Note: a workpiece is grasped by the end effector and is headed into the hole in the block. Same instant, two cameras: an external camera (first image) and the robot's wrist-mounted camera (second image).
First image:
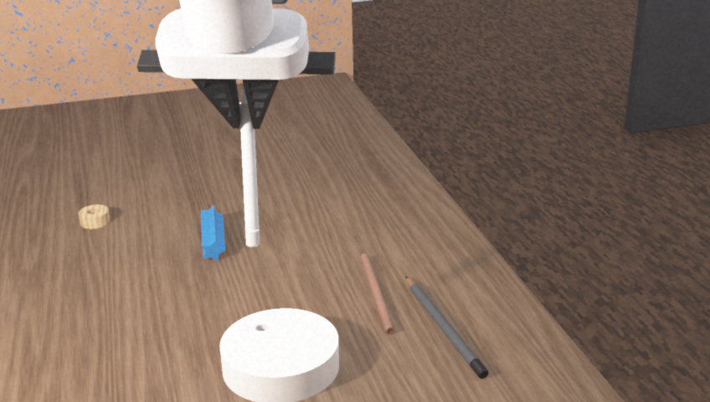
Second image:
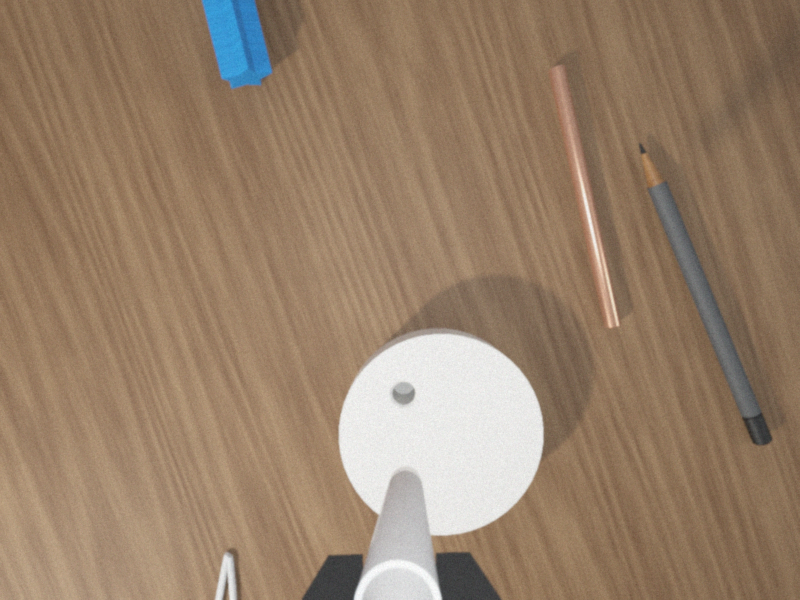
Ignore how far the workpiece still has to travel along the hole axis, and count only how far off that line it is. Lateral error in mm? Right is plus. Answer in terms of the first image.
-2 mm

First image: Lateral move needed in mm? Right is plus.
2 mm

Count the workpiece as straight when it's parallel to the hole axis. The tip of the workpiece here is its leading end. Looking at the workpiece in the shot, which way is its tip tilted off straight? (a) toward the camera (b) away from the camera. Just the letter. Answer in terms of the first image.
a

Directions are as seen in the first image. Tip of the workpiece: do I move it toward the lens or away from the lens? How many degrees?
Away from the lens, 14°

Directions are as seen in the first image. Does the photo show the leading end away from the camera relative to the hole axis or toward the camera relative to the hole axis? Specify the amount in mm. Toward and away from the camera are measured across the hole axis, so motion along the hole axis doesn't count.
Toward, 8 mm

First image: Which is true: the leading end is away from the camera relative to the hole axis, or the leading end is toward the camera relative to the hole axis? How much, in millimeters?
Toward, 8 mm
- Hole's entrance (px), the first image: (262, 326)
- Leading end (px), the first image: (253, 245)
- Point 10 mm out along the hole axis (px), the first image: (261, 315)
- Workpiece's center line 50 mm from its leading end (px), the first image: (249, 174)
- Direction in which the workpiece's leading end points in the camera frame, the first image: [0.02, 0.98, 0.21]
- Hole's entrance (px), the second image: (404, 393)
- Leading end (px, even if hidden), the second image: (405, 482)
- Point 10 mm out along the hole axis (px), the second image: (404, 399)
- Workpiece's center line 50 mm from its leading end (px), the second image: (403, 517)
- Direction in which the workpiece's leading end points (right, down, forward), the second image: [0.02, 0.19, 0.98]
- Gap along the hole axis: 73 mm
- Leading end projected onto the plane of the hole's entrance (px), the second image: (403, 414)
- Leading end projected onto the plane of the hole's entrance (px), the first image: (260, 333)

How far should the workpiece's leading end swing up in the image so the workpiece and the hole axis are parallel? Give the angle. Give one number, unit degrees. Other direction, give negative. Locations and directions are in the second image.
14

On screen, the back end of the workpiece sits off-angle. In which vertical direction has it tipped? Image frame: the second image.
Up
